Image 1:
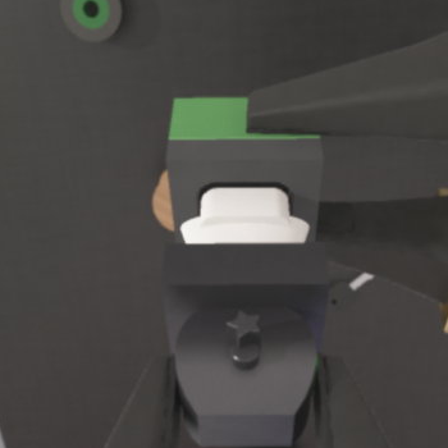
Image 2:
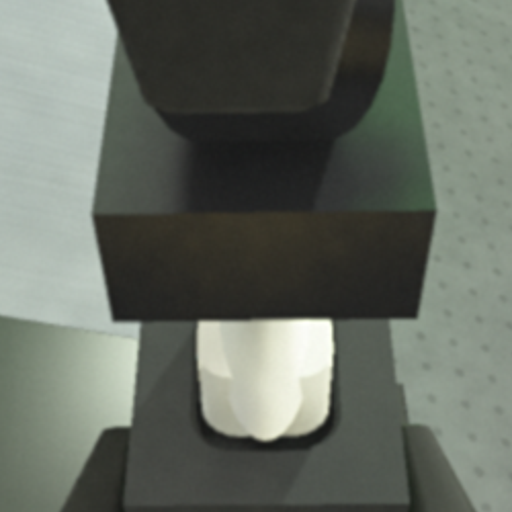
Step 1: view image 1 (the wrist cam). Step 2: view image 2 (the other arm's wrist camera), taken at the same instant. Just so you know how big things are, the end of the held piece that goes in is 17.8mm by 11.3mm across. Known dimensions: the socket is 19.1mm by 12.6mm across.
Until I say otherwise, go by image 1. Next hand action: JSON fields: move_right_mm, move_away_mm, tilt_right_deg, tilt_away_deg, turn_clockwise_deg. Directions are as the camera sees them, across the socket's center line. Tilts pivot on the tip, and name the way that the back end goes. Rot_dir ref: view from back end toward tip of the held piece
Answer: {"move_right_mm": 0.0, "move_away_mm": 0.0, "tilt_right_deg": 0, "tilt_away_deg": 0, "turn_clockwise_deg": 0}
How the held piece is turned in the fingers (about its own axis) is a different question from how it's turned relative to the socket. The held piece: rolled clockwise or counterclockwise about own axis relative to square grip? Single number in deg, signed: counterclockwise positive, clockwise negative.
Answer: 0.0
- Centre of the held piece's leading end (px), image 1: [244, 209]
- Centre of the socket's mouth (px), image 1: [244, 208]
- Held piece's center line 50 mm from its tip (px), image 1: [245, 413]
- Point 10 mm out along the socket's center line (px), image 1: [245, 240]
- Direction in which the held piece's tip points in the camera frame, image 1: [0.00, -0.74, 0.67]
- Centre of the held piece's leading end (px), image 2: [264, 361]
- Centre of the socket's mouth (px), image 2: [264, 362]
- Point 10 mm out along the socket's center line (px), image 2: [264, 290]
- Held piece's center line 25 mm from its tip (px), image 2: [262, 153]
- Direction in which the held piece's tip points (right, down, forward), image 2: [0.02, 0.61, 0.79]
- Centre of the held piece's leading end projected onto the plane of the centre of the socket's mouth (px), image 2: [264, 362]
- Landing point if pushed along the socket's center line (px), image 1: [244, 208]
